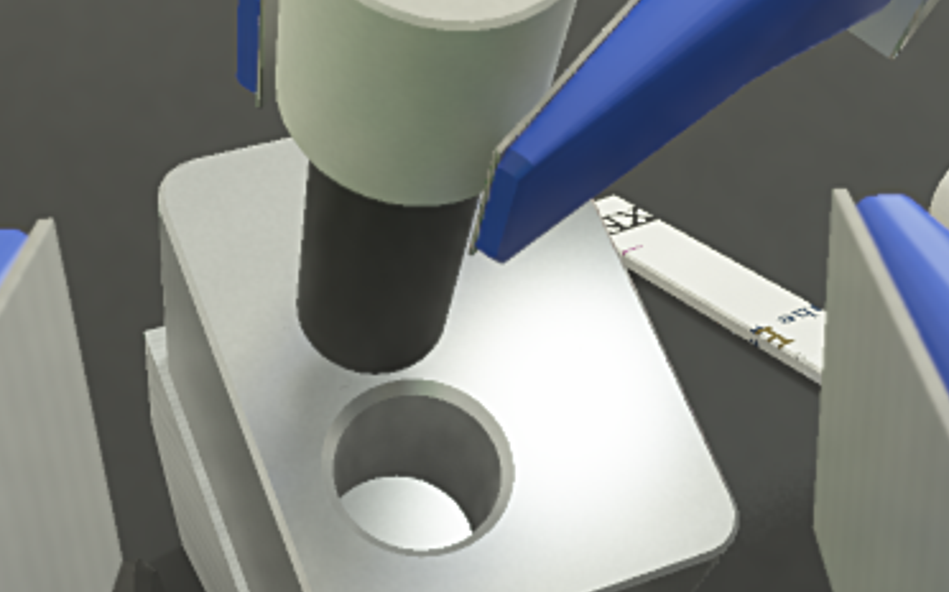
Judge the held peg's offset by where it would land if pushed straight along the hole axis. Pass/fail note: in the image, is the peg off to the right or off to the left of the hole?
Off to the left

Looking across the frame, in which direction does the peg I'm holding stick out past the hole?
To the left.

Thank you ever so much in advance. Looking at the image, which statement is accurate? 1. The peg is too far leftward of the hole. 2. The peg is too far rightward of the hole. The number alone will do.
1

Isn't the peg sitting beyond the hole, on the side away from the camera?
Yes

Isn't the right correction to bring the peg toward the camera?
Yes

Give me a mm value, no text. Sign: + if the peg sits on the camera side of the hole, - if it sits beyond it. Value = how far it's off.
-12.6
